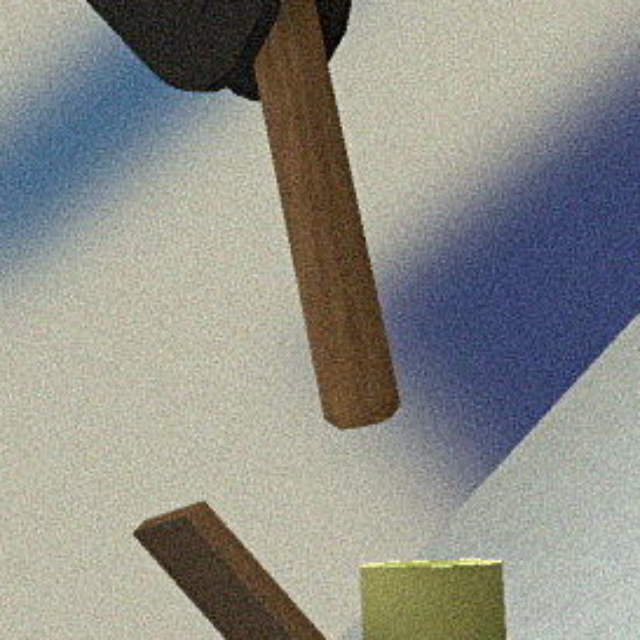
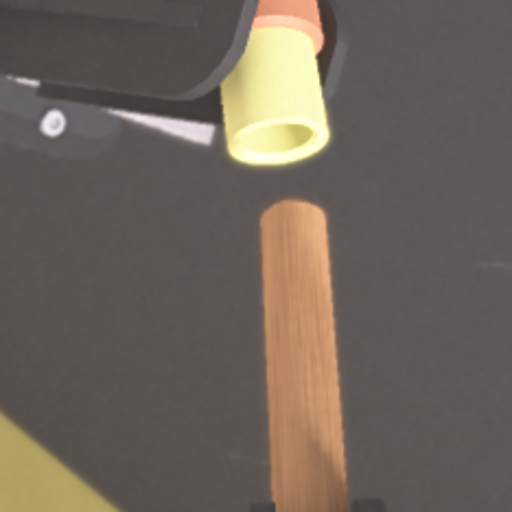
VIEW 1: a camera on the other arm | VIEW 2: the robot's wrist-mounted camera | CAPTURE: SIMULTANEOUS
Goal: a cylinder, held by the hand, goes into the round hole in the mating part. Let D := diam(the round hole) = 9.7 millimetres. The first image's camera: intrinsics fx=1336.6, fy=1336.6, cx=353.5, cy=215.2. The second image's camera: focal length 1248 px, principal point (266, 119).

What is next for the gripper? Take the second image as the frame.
Swing the cylinder's tail end 4.2 deg to the right and 9.5 deg away from the viewer, pivoting on its leading end. Move the cylinder 8 mm away from the viewer. Then guide it straight in.
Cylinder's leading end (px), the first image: (365, 423)
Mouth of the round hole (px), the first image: (430, 563)
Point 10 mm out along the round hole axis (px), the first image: (426, 457)
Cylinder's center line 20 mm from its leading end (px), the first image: (326, 238)
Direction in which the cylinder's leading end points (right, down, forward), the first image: [0.20, 0.95, -0.25]
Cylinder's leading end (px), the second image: (292, 210)
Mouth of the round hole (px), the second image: (278, 141)
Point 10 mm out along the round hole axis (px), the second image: (287, 208)
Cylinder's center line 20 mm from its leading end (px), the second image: (301, 356)
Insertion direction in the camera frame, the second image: [-0.12, -0.88, 0.46]
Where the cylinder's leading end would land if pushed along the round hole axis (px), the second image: (278, 114)
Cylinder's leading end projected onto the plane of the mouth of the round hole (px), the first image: (369, 562)
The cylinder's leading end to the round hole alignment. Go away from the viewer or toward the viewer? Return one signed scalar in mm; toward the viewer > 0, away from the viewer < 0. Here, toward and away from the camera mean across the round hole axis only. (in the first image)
5
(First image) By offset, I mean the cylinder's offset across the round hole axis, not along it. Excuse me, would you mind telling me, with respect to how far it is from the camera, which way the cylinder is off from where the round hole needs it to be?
Too far from the camera
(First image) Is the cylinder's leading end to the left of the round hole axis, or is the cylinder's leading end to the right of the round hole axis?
Left
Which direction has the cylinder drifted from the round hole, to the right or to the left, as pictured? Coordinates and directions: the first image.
It has drifted to the left.
